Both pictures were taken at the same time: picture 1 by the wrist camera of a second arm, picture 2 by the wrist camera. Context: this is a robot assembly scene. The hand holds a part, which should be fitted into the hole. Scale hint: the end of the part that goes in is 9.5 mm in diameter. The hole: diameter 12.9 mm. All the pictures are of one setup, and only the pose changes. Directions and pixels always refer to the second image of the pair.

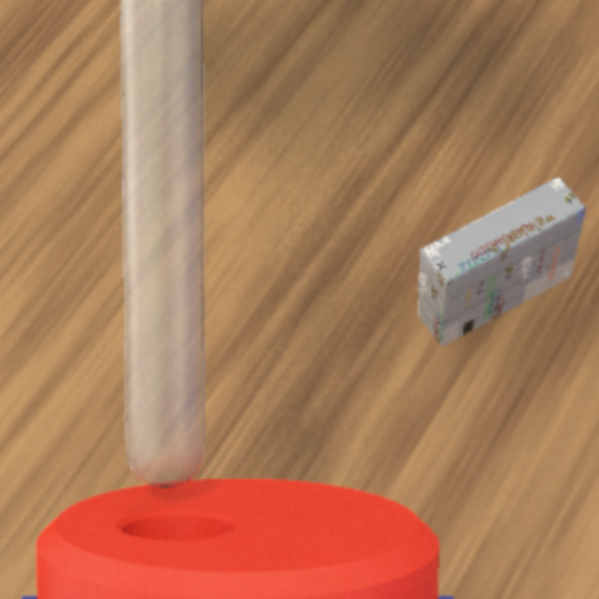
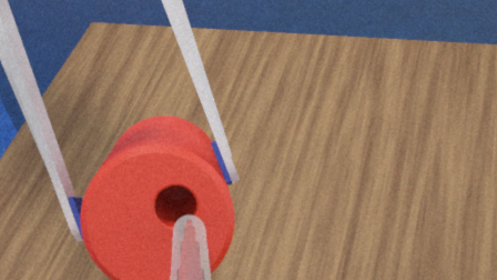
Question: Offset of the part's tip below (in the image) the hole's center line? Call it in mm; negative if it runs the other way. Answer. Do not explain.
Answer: +5

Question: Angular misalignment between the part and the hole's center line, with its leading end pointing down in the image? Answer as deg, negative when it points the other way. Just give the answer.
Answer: 0.0

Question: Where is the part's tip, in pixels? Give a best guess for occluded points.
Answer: (189, 227)

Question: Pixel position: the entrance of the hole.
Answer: (175, 206)

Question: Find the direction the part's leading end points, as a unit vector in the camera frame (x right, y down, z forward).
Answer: [-0.02, -0.15, 0.99]

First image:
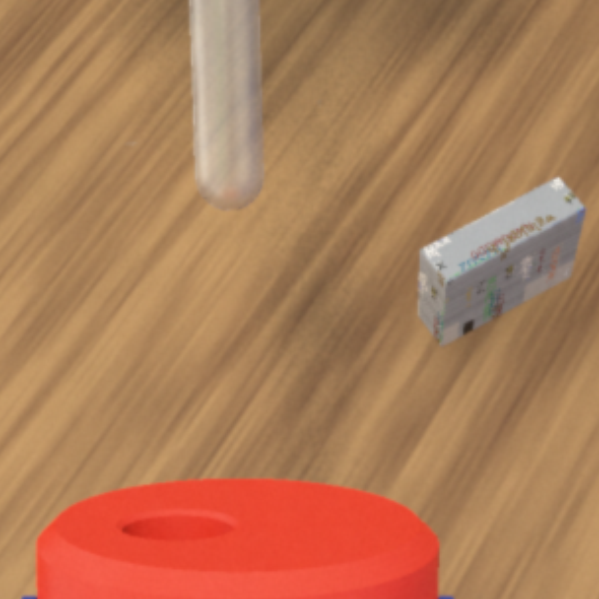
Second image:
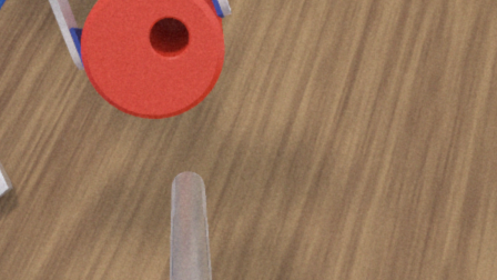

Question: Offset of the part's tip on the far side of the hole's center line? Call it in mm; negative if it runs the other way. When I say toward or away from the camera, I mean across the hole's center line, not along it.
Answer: +33

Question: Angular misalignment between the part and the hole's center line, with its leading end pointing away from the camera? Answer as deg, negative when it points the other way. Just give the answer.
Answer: 0.0

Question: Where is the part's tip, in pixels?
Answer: (188, 181)

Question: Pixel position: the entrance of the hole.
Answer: (169, 38)

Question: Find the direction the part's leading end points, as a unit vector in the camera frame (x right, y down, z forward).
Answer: [-0.02, -0.38, 0.92]

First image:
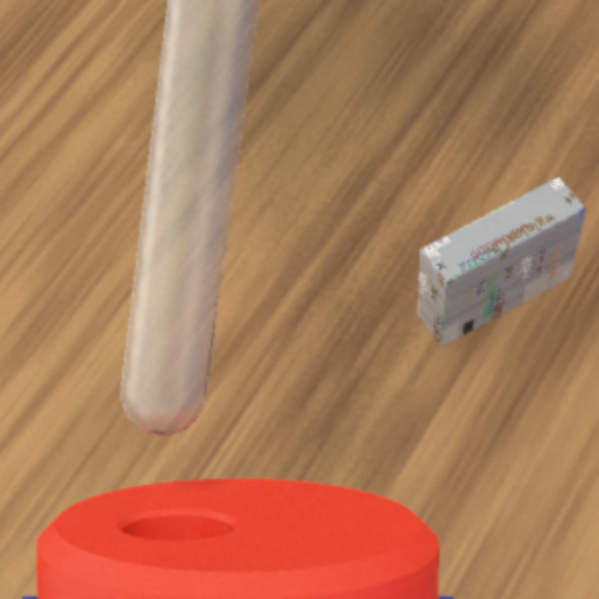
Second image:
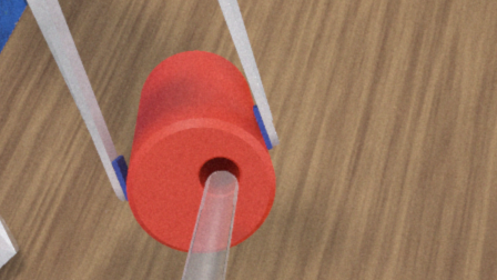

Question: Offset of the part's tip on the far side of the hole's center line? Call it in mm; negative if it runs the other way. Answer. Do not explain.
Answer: -4

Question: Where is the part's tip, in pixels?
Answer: (223, 180)

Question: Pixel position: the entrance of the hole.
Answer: (219, 177)

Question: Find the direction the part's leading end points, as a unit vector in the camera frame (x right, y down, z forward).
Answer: [0.12, -0.38, 0.92]
